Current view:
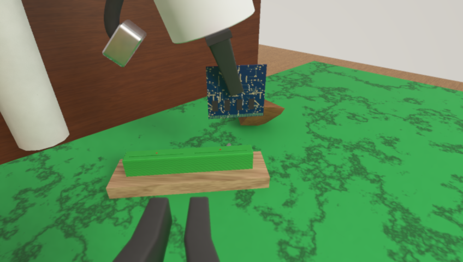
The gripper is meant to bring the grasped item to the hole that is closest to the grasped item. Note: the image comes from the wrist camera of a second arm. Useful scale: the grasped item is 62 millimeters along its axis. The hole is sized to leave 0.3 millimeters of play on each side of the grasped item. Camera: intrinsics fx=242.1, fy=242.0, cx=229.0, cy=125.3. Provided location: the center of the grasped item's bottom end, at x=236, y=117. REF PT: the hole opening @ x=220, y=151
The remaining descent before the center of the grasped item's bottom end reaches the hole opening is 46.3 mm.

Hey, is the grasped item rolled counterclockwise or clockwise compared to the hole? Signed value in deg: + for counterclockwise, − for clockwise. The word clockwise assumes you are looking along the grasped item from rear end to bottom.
2
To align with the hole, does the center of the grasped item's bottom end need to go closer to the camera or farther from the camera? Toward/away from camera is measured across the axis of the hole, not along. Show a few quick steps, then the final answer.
Bottom at x=236, y=117, hole at x=220, y=151
Gap along the axis ≈ 46.3 mm
Pushed straight in, it lands at x=235, y=149
Its miss has a component of 1.9 px farther from the camera
Scale that way ≈ 0.46 px/mm
Offset = 1.9 / 0.46 = 4.1 mm
So: closer
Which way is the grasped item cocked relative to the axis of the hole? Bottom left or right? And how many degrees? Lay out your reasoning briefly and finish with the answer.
Bottom at x=236, y=117
50 mm back along its center line: x=236, y=76
If it were straight, that would be at x=236, y=76
The difference has a component of 0.0 px right
At about 0.92 px/mm, that's 0.0 / 0.92 = 0.0 mm
Its rear end leans asin(0.0 / 50) = 0° that way
So: 0°
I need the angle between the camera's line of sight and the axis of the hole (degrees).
55°
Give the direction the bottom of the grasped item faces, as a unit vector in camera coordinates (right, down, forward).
[0.00, 0.87, 0.49]
